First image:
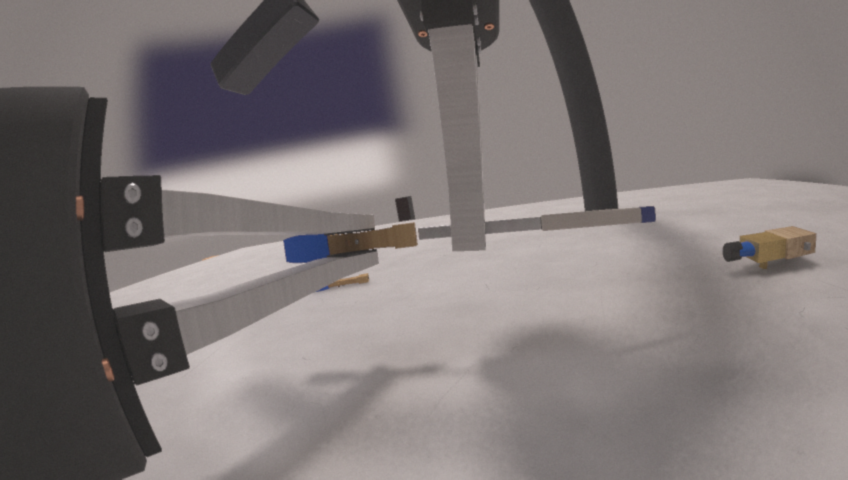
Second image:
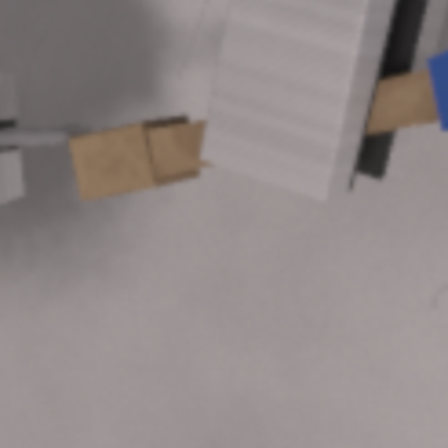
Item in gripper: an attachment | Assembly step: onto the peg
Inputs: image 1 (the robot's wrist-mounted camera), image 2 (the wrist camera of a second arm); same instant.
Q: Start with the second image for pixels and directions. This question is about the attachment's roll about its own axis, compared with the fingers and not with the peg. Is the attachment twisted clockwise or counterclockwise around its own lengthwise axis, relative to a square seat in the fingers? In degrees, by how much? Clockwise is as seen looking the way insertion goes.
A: 0 degrees

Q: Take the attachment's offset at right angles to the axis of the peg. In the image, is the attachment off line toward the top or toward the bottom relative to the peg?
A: Toward the bottom

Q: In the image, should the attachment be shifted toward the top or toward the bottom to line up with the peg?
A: Toward the top

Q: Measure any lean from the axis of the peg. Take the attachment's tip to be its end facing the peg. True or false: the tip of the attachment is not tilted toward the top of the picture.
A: True

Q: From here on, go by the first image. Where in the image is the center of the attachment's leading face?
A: (415, 233)

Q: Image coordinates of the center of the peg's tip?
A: (418, 233)

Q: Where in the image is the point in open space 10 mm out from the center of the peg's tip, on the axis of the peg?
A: (395, 235)

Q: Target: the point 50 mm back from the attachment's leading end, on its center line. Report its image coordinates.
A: (308, 247)

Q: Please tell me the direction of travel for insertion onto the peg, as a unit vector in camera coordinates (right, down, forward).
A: [0.97, -0.08, -0.22]

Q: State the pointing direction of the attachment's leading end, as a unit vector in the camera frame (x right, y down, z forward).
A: [0.99, -0.12, -0.08]

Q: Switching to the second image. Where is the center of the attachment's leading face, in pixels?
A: (98, 165)

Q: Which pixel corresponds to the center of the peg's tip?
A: (80, 134)

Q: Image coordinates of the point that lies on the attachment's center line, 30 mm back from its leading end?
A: (361, 110)

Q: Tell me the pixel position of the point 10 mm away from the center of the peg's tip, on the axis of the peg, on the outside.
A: (160, 130)

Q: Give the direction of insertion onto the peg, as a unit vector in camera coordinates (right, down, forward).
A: [-0.88, 0.05, 0.47]

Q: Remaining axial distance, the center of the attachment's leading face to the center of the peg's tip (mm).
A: 2.0 mm

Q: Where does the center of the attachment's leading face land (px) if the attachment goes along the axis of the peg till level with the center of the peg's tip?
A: (82, 165)

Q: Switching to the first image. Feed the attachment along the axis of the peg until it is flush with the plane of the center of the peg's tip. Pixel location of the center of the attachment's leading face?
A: (420, 233)

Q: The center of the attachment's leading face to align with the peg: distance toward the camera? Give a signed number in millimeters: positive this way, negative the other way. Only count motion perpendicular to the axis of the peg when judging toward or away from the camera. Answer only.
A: 3.3

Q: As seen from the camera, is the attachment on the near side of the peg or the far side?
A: far
